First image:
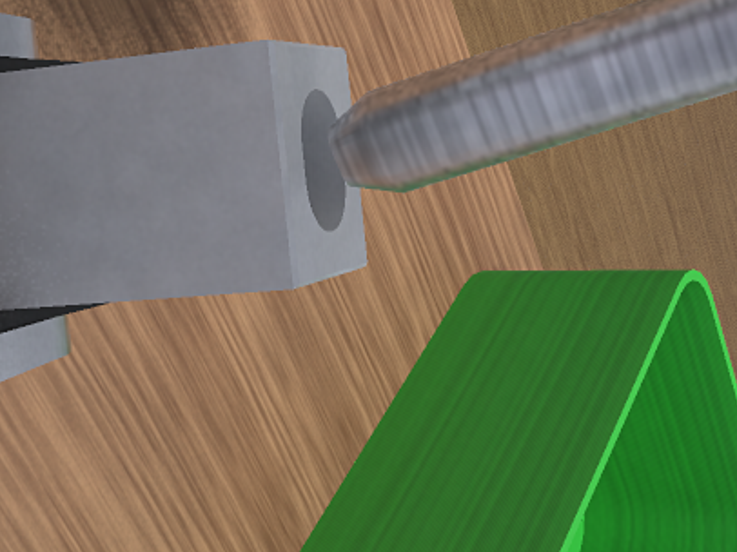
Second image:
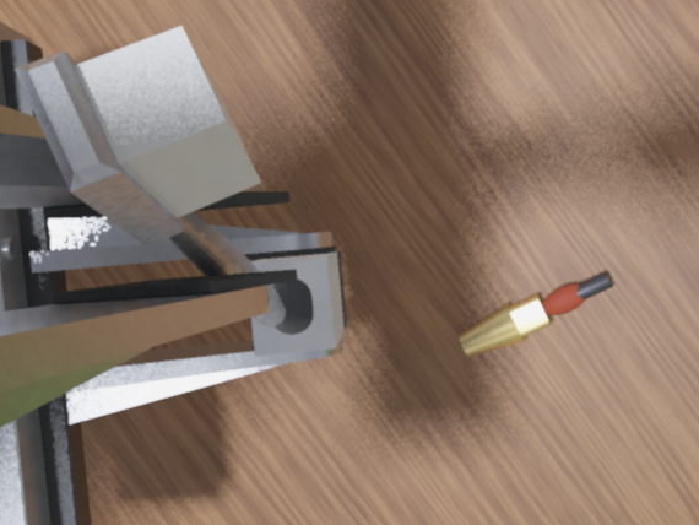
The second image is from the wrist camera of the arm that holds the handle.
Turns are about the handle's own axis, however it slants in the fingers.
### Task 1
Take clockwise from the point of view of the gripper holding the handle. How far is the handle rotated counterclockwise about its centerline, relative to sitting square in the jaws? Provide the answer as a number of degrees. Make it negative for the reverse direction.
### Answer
20

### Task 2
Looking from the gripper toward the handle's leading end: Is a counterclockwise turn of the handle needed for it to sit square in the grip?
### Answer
no
